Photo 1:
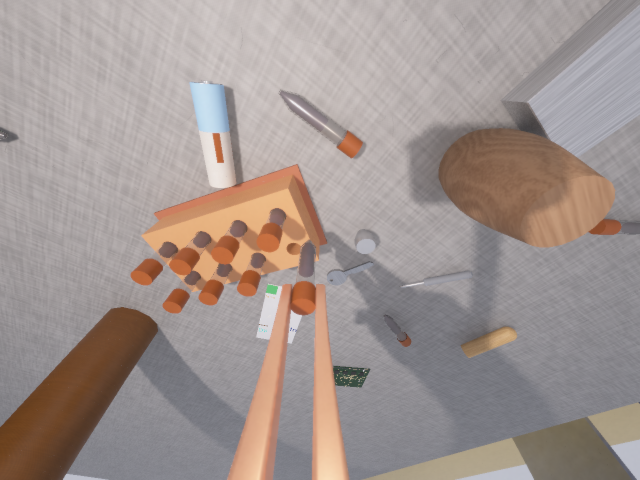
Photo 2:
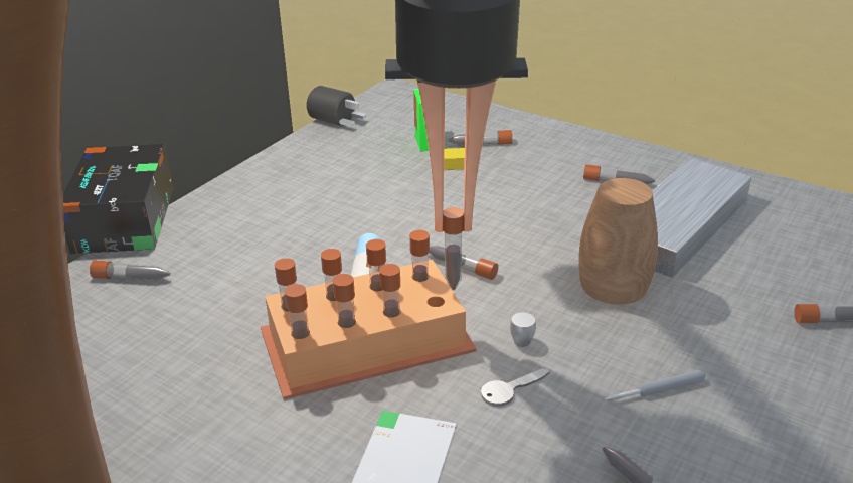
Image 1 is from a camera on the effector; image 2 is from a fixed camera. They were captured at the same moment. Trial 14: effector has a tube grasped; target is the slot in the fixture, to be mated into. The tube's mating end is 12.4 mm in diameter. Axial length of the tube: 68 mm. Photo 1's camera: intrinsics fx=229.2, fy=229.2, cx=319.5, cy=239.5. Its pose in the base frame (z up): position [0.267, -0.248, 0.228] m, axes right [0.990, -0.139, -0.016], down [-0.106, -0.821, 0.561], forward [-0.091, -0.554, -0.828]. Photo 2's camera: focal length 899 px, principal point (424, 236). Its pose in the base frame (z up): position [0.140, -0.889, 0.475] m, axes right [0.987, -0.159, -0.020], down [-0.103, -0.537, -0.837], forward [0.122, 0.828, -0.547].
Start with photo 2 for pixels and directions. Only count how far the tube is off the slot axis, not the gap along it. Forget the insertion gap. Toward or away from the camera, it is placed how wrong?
Too far away from the camera
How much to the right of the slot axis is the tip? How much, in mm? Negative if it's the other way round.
13.1
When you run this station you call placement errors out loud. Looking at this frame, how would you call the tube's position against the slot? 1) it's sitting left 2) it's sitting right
2
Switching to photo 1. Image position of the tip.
(309, 241)
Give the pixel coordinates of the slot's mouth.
(294, 249)
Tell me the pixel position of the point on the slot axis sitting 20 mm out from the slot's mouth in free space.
(291, 263)
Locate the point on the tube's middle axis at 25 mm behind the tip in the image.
(307, 260)
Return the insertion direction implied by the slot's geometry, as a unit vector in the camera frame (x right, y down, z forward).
[0.02, -0.56, 0.83]
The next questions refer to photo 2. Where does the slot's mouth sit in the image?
(435, 301)
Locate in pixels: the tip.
(453, 289)
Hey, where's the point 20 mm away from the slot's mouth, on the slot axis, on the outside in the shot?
(435, 279)
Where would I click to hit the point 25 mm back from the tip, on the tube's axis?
(453, 262)
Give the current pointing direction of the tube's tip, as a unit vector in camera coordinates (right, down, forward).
[0.02, 0.83, 0.55]
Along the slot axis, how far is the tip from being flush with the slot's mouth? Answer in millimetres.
2.7 mm
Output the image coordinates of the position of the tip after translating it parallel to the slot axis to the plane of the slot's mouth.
(453, 292)
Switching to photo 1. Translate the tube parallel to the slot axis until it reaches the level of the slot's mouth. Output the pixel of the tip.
(309, 239)
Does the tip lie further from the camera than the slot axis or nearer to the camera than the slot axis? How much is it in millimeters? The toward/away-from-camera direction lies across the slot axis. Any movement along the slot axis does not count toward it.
Nearer, 12.5 mm
